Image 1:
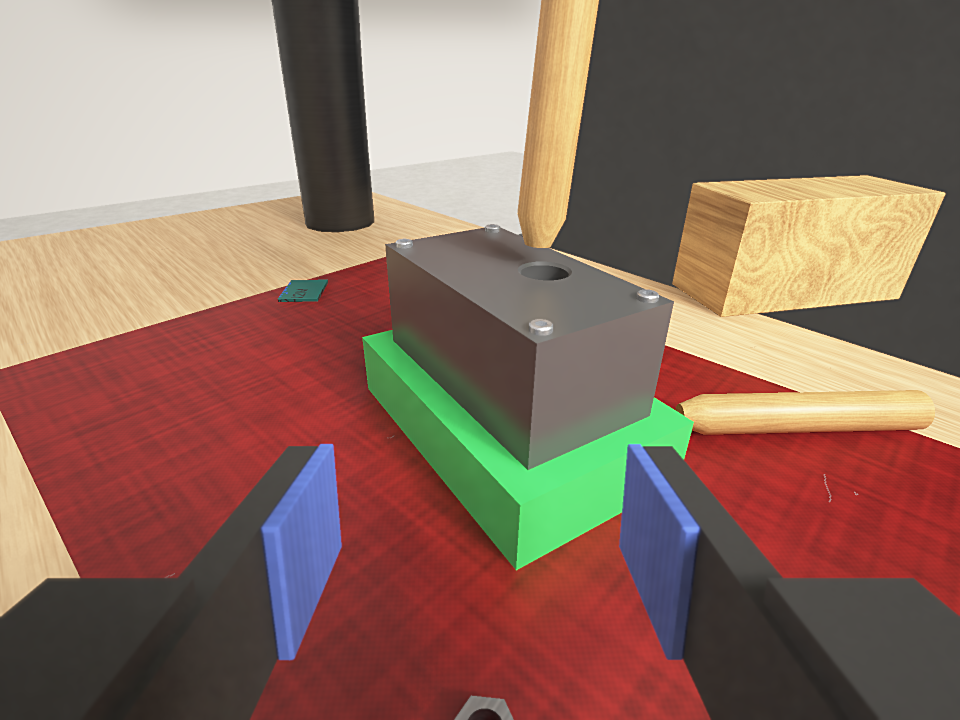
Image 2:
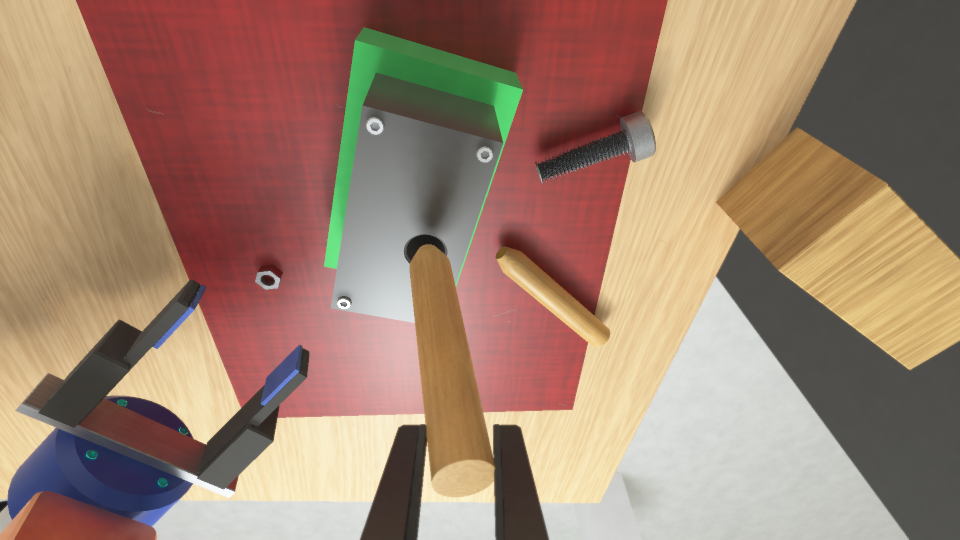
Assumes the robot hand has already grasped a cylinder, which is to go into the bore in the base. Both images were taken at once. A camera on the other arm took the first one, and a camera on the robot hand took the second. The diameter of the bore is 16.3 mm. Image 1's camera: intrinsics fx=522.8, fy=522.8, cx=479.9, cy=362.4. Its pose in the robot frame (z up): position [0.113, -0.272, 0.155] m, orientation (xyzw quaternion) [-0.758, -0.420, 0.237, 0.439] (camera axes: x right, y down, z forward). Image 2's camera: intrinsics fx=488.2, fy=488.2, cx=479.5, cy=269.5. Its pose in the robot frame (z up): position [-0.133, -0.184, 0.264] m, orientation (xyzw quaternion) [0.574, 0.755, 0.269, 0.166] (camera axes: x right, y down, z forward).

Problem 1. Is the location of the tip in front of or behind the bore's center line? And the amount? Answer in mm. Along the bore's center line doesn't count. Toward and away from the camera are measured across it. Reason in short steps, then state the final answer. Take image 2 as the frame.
Image 2: tip at (427, 253), bore at (425, 252)
Image 1: tip at (537, 245), bore at (544, 270)
Let g be the gap along the axis, d the offset away from image 2's camera, and s the offset to the right in image 2
s ≈ 0.9 mm
In image 2 it looks 0.4 mm out along the axis: 0.57 g + 0.82 d = 0.4
In image 1 it looks 8.3 mm out along the axis: 0.94 g - 0.22 d + 0.26 s = 8.3
Solving: g = 7.5 mm, d = -4.7 mm
Answer: 4.7 mm in front

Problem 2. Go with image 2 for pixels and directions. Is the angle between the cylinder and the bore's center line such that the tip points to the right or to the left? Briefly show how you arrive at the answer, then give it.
Tip at (427, 253)
50 mm back along its center line: (441, 340)
If it were straight, that would be at (423, 341)
The difference has a component of 18.1 px to the right
At about 3.11 px/mm, that's 18.1 / 3.11 = 5.8 mm
Its tail end leans asin(5.8 / 50) = 7° that way, so its tip points to the left
Answer: Left
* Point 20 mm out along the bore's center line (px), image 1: (549, 210)
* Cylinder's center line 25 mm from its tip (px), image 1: (547, 166)
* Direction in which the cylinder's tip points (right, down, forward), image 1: [-0.09, 0.90, 0.42]
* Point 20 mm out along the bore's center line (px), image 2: (424, 281)
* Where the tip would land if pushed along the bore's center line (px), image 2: (428, 243)
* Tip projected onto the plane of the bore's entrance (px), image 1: (536, 266)
